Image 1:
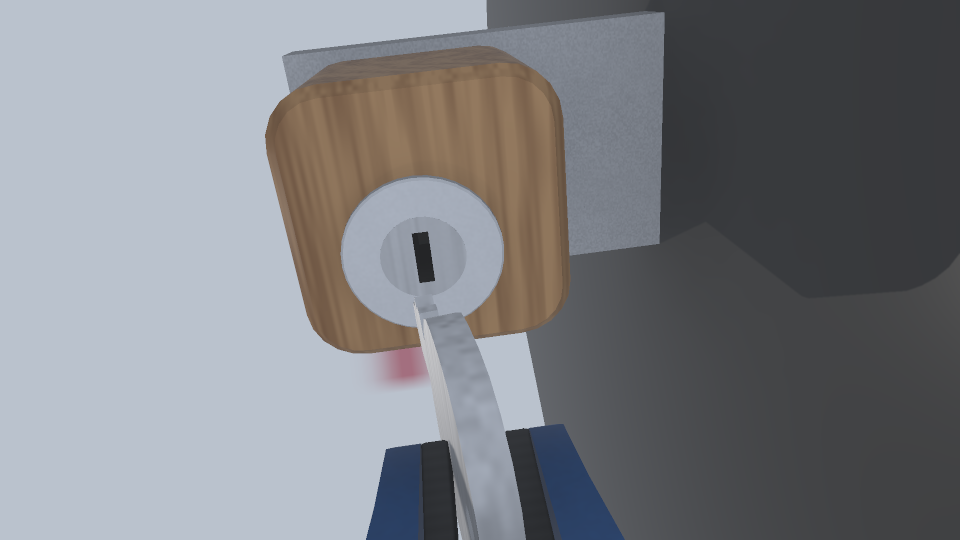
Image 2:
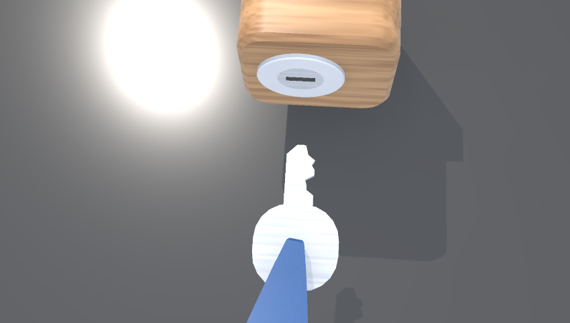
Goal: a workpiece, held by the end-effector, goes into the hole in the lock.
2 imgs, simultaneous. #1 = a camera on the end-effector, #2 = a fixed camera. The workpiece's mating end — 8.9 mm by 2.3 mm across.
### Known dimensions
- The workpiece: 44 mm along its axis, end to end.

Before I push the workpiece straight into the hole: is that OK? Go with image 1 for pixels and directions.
Not yet. Tilt the workpiece's back end 8 degrees to the left, pivoting on its tip. Move the workpiece 1.8 mm away from the viewer. Then slide it straight in.
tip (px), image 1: (422, 309)
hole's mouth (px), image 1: (423, 257)
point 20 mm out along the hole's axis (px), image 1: (425, 312)
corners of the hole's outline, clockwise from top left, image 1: (411, 233), (427, 231), (435, 280), (419, 283)
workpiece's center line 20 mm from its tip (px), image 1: (448, 391)
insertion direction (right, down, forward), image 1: [-0.09, -0.41, 0.91]
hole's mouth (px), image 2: (300, 79)
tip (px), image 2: (301, 145)
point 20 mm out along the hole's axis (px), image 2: (296, 137)
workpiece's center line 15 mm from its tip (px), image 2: (298, 194)
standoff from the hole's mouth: 22.6 mm
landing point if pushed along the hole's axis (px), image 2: (306, 79)
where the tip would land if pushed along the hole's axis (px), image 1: (421, 247)
